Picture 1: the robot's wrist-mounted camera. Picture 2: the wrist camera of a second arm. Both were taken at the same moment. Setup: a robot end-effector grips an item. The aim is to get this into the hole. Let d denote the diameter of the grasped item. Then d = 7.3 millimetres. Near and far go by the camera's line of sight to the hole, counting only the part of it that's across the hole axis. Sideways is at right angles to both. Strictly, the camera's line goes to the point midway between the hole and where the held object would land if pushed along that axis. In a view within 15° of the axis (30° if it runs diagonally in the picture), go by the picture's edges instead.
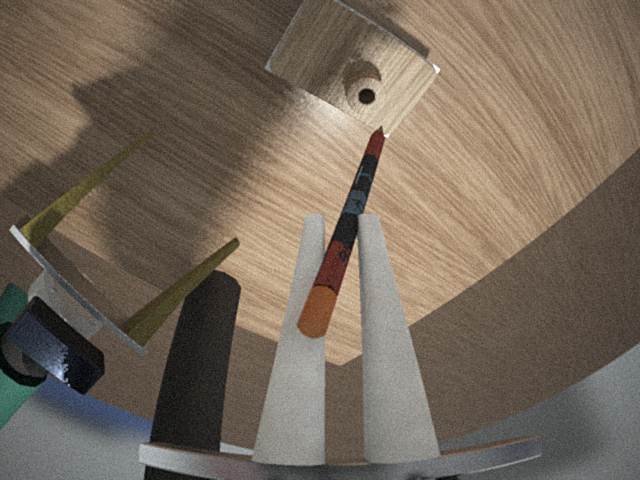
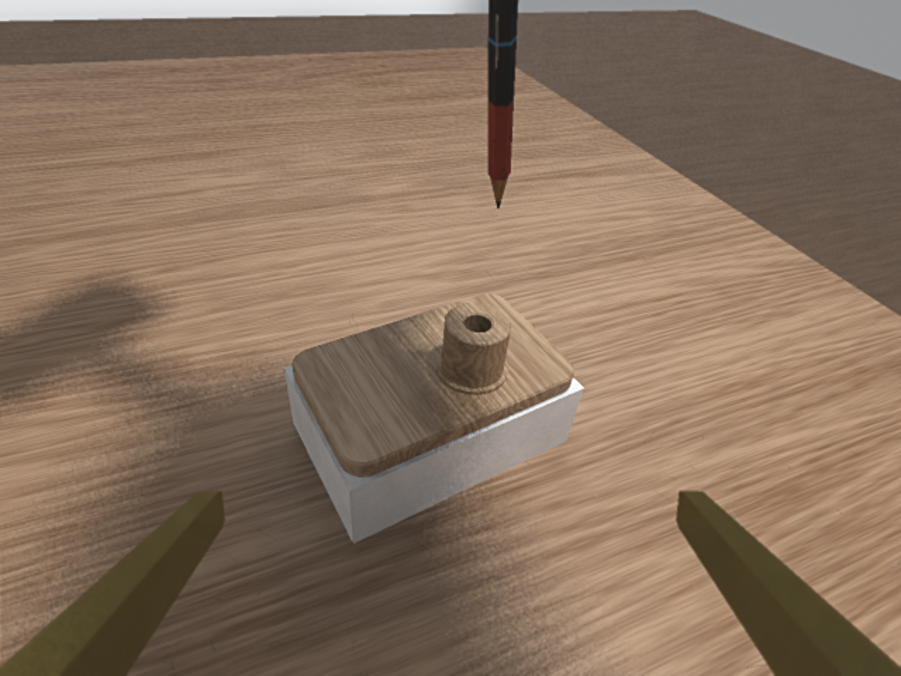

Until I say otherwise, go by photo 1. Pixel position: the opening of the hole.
[366, 96]
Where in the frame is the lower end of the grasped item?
[381, 126]
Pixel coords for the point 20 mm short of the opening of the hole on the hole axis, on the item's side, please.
[371, 106]
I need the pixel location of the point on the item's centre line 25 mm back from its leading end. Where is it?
[375, 145]
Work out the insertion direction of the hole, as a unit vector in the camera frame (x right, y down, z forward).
[0.00, -0.66, 0.75]
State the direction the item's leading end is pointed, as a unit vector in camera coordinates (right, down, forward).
[0.27, -0.65, 0.71]
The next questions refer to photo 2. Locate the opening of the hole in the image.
[478, 322]
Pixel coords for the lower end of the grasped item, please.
[498, 207]
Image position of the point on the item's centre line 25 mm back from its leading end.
[499, 145]
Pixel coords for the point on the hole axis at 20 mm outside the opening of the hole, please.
[483, 281]
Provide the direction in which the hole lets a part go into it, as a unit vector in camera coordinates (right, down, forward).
[-0.07, 0.75, 0.66]
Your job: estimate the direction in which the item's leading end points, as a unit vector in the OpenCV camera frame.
[0.05, 0.56, 0.82]
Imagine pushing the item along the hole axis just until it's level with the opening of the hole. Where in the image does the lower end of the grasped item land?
[482, 321]
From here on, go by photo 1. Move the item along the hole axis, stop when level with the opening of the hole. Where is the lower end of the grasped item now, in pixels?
[369, 98]
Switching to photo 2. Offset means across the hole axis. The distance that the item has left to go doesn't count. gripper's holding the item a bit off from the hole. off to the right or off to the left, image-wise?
to the right
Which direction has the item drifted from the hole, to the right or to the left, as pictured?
It has drifted to the right.
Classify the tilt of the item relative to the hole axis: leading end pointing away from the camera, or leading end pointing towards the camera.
Away
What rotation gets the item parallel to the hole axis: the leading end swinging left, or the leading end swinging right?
Left
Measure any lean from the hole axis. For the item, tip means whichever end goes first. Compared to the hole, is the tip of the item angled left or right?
Right.
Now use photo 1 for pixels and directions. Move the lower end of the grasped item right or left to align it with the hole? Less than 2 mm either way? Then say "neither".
neither
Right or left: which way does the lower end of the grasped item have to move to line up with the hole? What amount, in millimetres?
0.9 mm left
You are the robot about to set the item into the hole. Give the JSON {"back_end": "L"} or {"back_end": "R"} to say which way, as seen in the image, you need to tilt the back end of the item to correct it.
{"back_end": "R"}
